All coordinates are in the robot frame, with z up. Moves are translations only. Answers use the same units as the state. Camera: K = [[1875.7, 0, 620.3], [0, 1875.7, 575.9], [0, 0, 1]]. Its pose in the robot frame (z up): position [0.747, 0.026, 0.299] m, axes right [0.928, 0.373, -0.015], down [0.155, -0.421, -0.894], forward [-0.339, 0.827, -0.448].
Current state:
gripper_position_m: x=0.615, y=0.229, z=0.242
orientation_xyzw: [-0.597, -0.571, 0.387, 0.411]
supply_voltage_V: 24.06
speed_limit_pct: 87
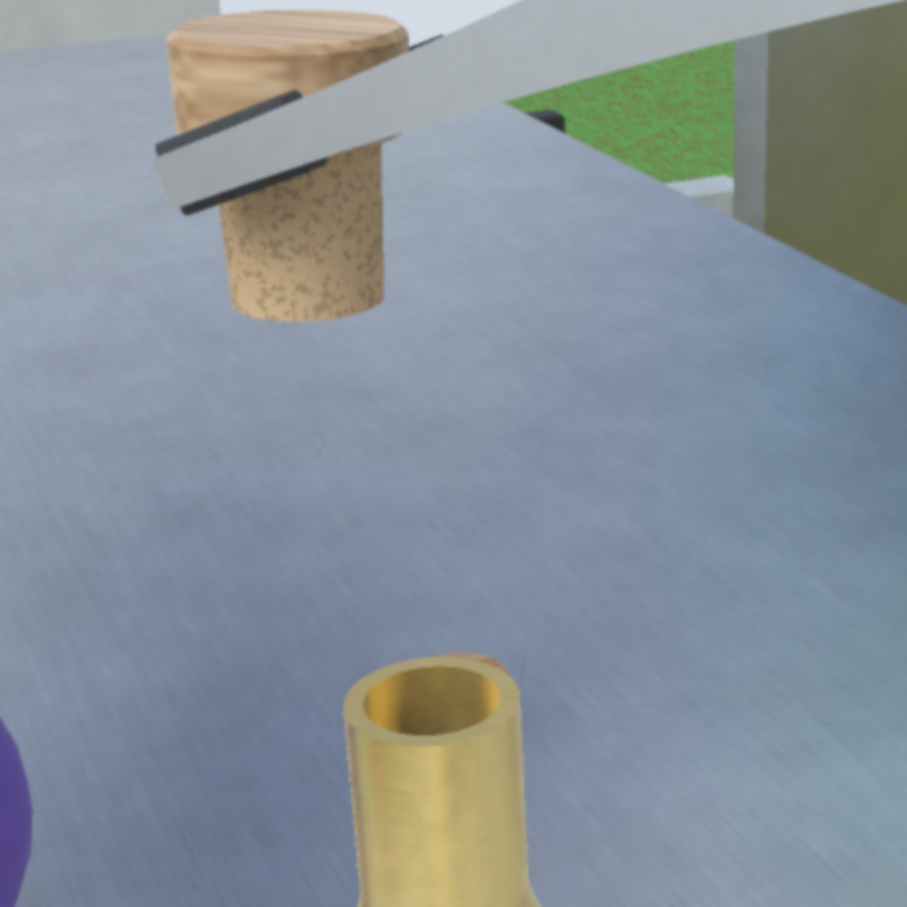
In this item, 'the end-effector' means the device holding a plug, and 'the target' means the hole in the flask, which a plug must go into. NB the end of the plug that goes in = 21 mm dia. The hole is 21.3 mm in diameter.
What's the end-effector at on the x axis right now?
0.615 m

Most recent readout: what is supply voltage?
24.06 V
